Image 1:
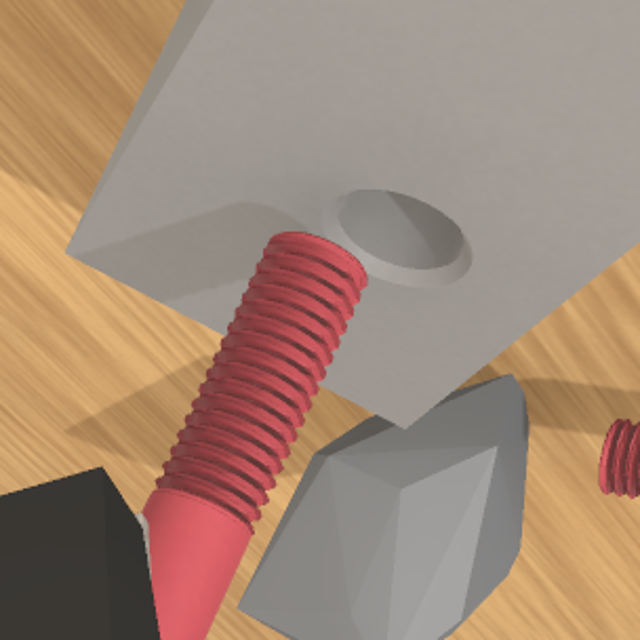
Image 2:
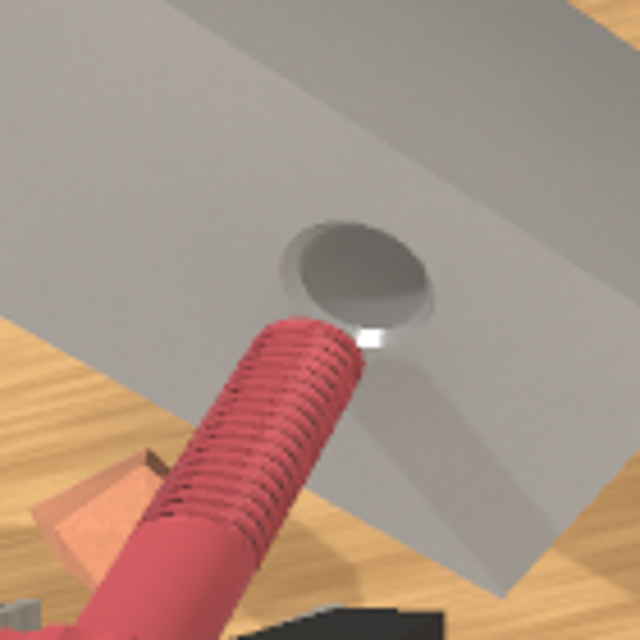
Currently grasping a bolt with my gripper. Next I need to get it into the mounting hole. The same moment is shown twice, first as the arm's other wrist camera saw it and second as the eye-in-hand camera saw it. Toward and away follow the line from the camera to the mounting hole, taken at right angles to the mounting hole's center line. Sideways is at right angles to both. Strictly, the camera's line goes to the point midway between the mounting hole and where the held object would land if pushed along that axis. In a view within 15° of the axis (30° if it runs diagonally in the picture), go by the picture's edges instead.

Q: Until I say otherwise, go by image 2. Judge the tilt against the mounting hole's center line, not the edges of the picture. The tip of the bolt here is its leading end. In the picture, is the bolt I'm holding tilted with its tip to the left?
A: Yes
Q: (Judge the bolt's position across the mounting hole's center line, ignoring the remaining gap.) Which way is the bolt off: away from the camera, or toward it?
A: away
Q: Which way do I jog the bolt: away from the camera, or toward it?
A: toward
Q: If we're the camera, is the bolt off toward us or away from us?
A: away from us
